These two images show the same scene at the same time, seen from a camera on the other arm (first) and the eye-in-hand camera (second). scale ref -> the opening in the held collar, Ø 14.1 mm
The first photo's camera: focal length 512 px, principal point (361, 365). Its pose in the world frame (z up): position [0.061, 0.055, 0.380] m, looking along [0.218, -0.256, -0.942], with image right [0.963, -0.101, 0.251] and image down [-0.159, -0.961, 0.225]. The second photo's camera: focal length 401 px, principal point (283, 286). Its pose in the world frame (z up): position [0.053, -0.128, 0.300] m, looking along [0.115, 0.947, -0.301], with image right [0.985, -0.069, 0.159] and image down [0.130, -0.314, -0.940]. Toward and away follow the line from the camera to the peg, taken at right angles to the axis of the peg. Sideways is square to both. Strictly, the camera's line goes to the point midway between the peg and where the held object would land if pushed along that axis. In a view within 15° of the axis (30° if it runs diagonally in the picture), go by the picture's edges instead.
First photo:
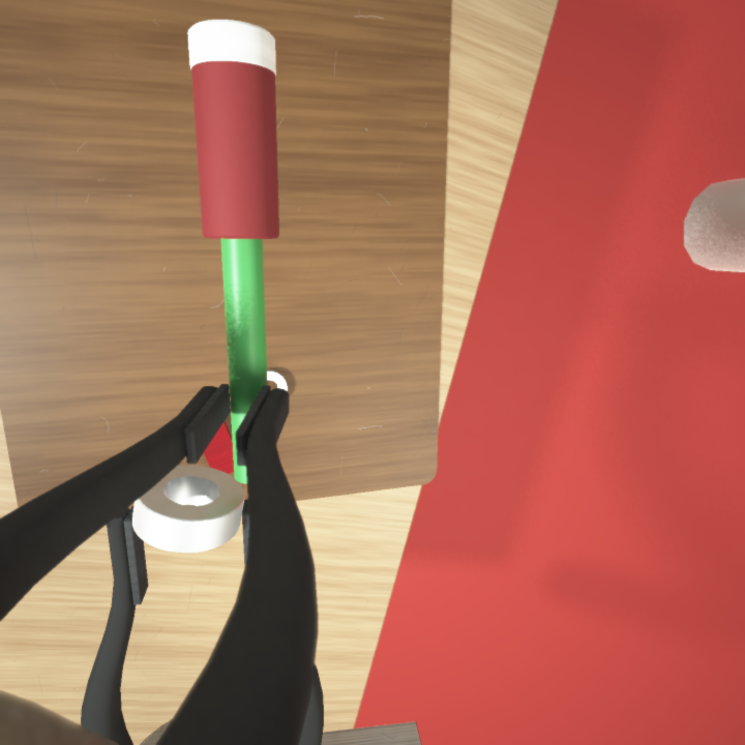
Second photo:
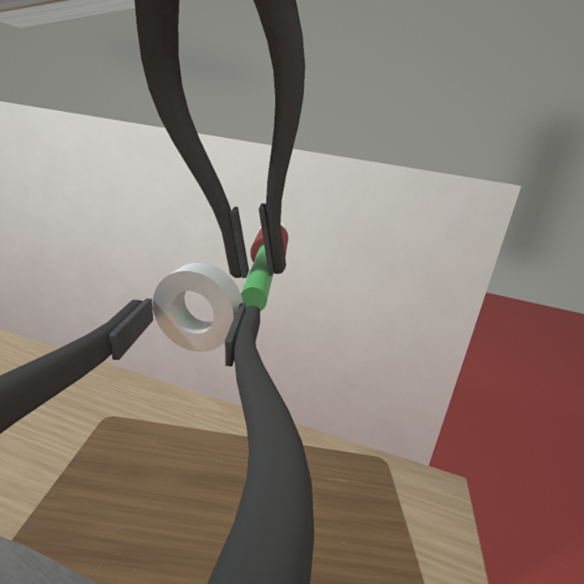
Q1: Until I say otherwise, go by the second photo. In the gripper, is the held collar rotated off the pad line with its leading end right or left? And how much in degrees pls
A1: right, 11°
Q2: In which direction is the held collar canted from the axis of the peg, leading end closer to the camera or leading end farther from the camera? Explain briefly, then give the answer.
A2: Leading end at (204, 302)
10 mm back along its center line: (190, 314)
If it were straight, that would be at (196, 314)
The difference has a component of 3.0 px farther from the camera
At about 2.98 px/mm, that's 3.0 / 2.98 = 1.0 mm
Its tail end leans asin(1.0 / 10) = 6° that way, so its leading end points closer to the camera
Final answer: closer
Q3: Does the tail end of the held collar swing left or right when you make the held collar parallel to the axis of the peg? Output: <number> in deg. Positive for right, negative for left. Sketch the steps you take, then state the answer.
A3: Leading end at (204, 302)
10 mm back along its center line: (190, 314)
If it were straight, that would be at (196, 314)
The difference has a component of 5.8 px left
At about 3.37 px/mm, that's 5.8 / 3.37 = 1.7 mm
Its tail end leans asin(1.7 / 10) = 10° that way, so its leading end points right
Final answer: 10
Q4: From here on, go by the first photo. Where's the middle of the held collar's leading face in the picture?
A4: (192, 490)
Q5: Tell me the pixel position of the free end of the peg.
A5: (252, 475)
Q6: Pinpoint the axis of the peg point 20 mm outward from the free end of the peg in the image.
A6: (255, 542)
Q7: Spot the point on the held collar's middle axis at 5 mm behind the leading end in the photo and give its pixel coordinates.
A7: (189, 507)
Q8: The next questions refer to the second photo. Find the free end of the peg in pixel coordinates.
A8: (253, 300)
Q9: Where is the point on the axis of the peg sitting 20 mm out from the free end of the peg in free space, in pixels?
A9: (244, 326)
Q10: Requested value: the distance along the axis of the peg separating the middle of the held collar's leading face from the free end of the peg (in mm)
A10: 3.5 mm
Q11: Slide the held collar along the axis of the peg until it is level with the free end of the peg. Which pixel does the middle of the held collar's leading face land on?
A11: (206, 298)
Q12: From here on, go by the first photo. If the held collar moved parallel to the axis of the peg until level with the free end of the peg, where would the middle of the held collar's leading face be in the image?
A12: (191, 477)
